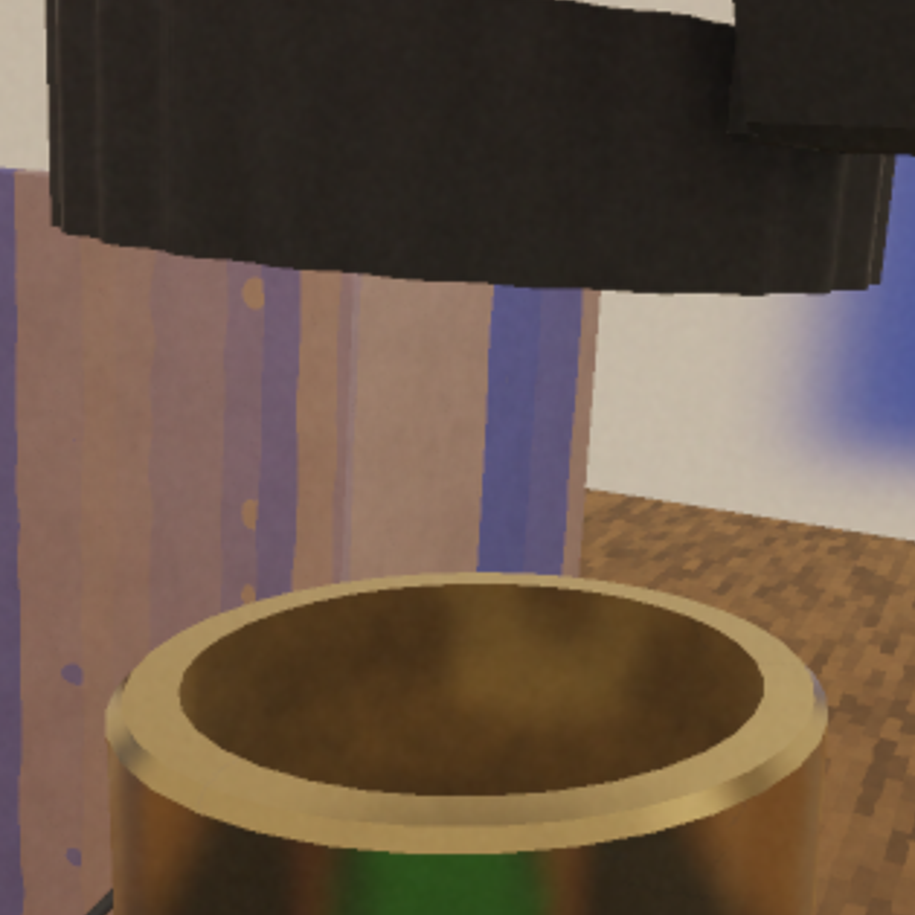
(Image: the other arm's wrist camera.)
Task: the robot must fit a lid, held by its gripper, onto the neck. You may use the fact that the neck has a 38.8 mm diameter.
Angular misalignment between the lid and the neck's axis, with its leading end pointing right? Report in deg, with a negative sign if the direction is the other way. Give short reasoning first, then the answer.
Leading end at [484, 245]
10 mm back along its center line: [493, 65]
If it were straight, that would be at [486, 65]
The difference has a component of 6.5 px right
At about 18.0 px/mm, that's 6.5 / 18.0 = 0.4 mm
Its rear end leans asin(0.4 / 10) = 2° that way, so its leading end points left
Answer: -2
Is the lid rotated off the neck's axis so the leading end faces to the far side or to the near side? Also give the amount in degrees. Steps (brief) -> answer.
Leading end at [484, 245]
10 mm back along its center line: [493, 65]
If it were straight, that would be at [486, 65]
The difference has a component of 1.2 px to the near side
At about 2.29 px/mm, that's 1.2 / 2.29 = 0.5 mm
Its rear end leans asin(0.5 / 10) = 3° that way, so its leading end points to the far side
Answer: Far side, 3°
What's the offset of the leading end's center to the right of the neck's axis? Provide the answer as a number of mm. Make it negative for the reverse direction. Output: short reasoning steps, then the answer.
Leading end at [484, 245], neck at [480, 665]
Gap along the axis ≈ 23.2 mm
Pushed straight on, it lands at [478, 630]
Its miss has a component of 2.3 px left
Scale that way ≈ 17.22 px/mm
Offset = 2.3 / 17.22 = 0.1 mm
Answer: -0.1
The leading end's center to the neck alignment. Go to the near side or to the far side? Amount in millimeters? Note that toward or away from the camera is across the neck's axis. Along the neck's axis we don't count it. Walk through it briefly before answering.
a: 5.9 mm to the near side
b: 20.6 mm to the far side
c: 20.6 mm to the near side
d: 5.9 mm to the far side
Leading end at [484, 245], neck at [480, 665]
Gap along the axis ≈ 23.2 mm
Pushed straight on, it lands at [478, 630]
Its miss has a component of 34.8 px to the far side
Scale that way ≈ 5.85 px/mm
Offset = 34.8 / 5.85 = 5.9 mm
Answer: a
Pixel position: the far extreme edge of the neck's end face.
[481, 572]
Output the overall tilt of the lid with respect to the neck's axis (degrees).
4°
